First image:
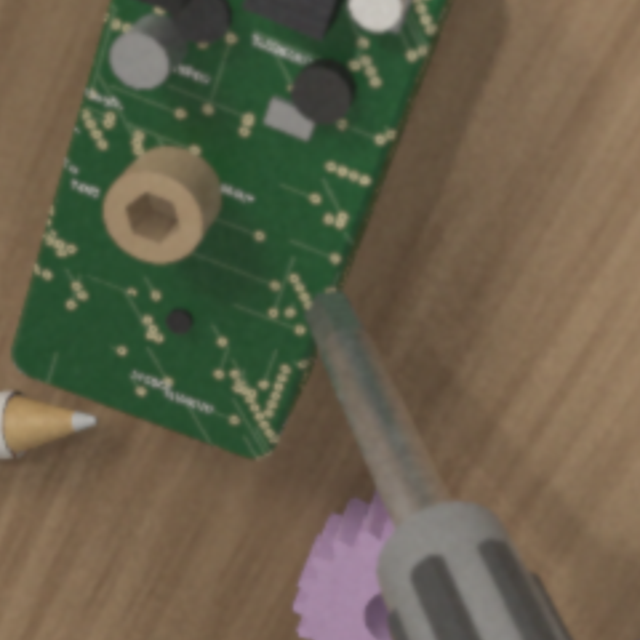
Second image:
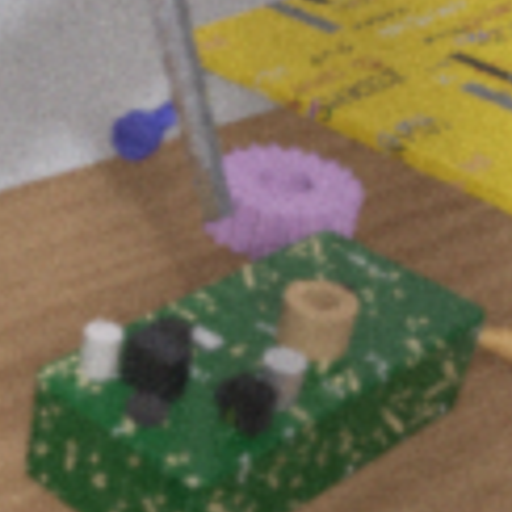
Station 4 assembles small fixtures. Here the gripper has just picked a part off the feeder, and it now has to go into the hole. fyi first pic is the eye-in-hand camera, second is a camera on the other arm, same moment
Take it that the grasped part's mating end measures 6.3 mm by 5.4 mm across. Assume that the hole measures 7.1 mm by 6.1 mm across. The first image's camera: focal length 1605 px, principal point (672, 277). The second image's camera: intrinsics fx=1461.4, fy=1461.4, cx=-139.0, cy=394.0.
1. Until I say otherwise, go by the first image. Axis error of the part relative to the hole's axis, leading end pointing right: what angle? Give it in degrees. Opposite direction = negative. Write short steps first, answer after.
Leading end at (329, 310)
50 mm back along its center line: (441, 553)
If it were straight, that would be at (209, 552)
The difference has a component of 217.9 px right
At about 10.43 px/mm, that's 217.9 / 10.43 = 20.9 mm
Its tail end leans asin(20.9 / 50) = 25° that way, so its leading end points left
=> -25
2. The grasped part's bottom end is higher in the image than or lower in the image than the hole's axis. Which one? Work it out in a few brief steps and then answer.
Leading end at (329, 310), hole at (152, 218)
Gap along the axis ≈ 4.6 mm
Pushed straight in, it lands at (337, 294)
Its miss has a component of 74.3 px toward the bottom of the picture
Scale that way ≈ 7.42 px/mm
Offset = 74.3 / 7.42 = 10.0 mm
=> lower
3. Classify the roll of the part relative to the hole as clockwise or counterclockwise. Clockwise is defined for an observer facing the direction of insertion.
counterclockwise
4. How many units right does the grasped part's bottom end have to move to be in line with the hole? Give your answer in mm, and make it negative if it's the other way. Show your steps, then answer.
Leading end at (329, 310), hole at (152, 218)
Gap along the axis ≈ 4.6 mm
Pushed straight in, it lands at (337, 294)
Its miss has a component of 175.4 px right
Scale that way ≈ 8.05 px/mm
Offset = 175.4 / 8.05 = 21.8 mm
=> -21.8
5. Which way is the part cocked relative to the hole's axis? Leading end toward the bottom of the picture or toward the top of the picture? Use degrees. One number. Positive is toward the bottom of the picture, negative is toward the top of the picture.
-3
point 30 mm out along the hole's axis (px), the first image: (60, 332)
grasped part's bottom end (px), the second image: (218, 216)
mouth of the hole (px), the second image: (321, 299)
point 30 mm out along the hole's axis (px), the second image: (364, 140)
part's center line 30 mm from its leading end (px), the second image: (179, 53)
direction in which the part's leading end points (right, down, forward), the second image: [0.31, 0.88, 0.36]
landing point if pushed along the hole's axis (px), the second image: (214, 238)
